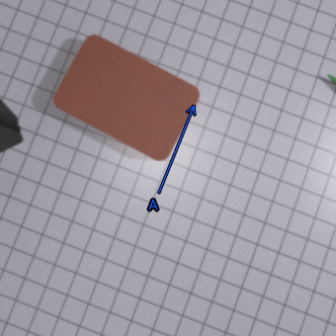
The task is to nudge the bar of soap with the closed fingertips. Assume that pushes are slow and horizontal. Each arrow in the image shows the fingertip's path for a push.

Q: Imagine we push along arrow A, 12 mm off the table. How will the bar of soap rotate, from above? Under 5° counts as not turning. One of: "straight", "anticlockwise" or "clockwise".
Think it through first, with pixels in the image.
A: The push goes from (159, 192) to (193, 106).
In the image, it goes mostly up.
The center of mass is at (128, 99).
The push's line passes right of the center of mass.
Pushing up, right of the center of mass, turns it counterclockwise.
Answer: anticlockwise
